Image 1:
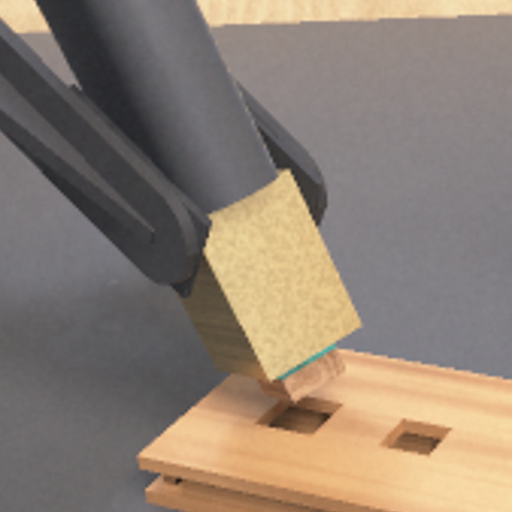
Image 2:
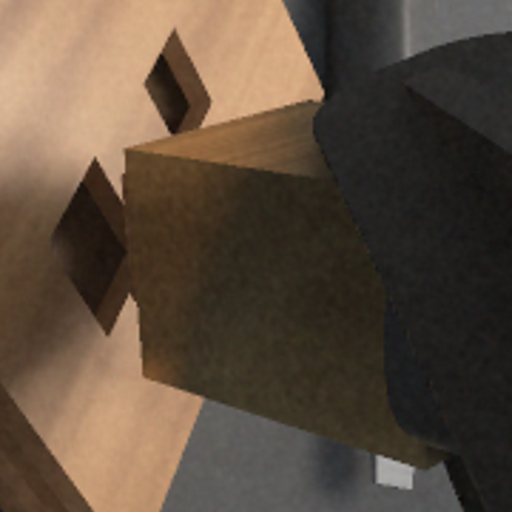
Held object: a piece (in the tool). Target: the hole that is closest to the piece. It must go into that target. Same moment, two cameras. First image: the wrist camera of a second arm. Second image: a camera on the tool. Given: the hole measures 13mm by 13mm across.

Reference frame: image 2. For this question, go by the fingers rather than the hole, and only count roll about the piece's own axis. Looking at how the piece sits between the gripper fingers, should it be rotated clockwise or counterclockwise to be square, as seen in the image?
Counterclockwise
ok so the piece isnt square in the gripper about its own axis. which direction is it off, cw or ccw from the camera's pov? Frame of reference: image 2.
cw
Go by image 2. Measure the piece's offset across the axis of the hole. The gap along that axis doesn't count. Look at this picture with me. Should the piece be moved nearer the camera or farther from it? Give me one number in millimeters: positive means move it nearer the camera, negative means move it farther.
+2.0 mm
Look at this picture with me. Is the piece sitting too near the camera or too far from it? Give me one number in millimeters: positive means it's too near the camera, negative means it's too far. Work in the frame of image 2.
-2.0 mm
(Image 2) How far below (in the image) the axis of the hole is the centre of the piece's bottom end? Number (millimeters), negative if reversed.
-1.5
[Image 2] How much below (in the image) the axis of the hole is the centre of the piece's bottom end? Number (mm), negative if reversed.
-1.5
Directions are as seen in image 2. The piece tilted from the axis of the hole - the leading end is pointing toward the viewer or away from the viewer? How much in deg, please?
Away, 16.4°
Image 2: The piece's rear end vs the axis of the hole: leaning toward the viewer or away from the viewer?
Toward
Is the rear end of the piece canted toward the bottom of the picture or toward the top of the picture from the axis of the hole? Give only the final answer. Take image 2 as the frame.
Down
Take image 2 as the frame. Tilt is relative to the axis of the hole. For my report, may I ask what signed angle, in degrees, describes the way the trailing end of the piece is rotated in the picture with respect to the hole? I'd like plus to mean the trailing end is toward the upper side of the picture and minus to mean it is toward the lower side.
-13.7°
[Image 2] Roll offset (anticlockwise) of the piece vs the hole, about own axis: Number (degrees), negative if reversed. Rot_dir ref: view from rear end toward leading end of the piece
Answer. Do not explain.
-28.6
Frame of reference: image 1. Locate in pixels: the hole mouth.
(299, 413)
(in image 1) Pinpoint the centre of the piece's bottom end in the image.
(306, 384)
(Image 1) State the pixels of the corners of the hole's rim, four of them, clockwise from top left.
(254, 423), (287, 392), (344, 403), (312, 436)
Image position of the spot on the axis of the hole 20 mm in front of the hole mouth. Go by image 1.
(287, 323)
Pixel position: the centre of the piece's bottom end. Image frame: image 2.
(171, 222)
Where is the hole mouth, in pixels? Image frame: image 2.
(101, 246)
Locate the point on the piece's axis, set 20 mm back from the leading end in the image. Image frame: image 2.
(327, 253)
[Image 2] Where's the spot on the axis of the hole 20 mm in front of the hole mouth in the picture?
(279, 222)
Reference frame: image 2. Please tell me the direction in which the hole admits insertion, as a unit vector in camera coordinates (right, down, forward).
[-0.84, 0.11, 0.53]
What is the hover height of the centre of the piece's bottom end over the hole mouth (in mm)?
7.3 mm
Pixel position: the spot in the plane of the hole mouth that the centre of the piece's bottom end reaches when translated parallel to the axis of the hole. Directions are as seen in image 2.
(110, 230)
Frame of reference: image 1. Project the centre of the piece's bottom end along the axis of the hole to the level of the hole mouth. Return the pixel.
(310, 416)
